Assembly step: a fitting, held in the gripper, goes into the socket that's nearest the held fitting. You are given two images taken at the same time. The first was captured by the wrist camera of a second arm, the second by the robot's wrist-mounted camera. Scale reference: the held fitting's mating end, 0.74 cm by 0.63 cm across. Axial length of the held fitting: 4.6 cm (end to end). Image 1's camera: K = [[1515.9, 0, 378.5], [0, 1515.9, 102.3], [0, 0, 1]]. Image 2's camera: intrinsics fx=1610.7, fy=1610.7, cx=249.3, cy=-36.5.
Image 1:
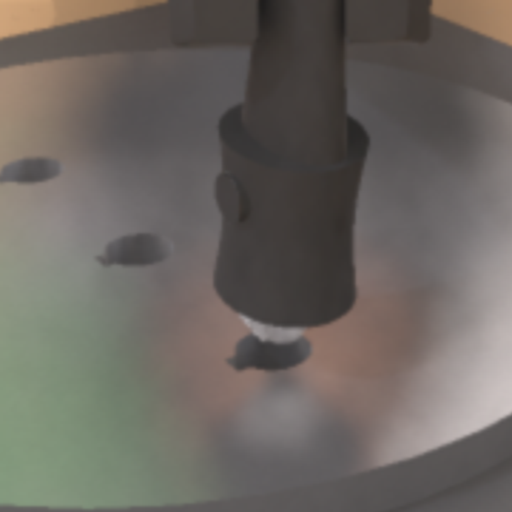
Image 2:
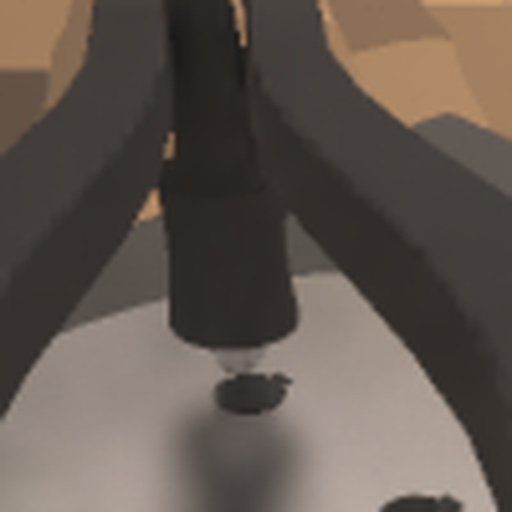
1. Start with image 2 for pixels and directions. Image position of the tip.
(239, 365)
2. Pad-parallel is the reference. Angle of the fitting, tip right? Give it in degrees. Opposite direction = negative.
+3
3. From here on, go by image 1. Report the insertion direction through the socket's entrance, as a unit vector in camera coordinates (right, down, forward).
[-0.01, 0.93, 0.38]
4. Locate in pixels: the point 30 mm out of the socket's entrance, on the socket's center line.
(266, 44)
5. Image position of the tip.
(282, 331)
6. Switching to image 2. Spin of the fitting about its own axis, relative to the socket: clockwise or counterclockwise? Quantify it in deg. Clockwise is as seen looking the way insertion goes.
Clockwise, 3 degrees
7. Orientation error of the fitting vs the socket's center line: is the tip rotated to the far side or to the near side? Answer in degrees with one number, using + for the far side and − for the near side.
-4
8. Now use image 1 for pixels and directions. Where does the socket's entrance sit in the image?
(273, 349)
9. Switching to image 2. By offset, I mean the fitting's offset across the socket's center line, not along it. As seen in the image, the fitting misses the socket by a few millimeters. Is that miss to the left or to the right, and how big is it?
To the left, 0.8 mm
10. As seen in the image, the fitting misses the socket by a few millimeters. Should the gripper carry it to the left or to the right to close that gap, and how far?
To the right, 0.8 mm
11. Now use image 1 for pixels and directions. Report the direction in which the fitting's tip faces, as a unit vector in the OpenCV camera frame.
[-0.08, 0.89, 0.44]
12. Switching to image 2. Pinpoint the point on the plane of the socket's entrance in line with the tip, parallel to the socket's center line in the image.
(240, 387)
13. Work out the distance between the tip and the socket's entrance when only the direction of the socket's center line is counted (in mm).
2.6 mm
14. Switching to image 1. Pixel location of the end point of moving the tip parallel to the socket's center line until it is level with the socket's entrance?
(282, 355)
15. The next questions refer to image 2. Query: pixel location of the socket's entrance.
(249, 393)
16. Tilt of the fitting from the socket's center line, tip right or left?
Right
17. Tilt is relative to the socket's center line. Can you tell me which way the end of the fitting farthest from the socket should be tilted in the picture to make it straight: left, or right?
Right
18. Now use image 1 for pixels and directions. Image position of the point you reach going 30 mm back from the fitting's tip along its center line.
(299, 29)
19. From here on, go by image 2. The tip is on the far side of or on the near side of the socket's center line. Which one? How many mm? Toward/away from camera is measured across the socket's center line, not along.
Far side, 1.1 mm
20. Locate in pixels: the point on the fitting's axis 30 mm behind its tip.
(209, 76)
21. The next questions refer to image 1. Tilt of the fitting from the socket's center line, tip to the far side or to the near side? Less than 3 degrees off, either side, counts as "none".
Far side
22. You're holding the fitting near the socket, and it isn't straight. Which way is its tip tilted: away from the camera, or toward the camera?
away
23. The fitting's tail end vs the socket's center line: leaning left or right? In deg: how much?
Right, 4 degrees
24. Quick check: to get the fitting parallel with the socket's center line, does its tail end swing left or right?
Left
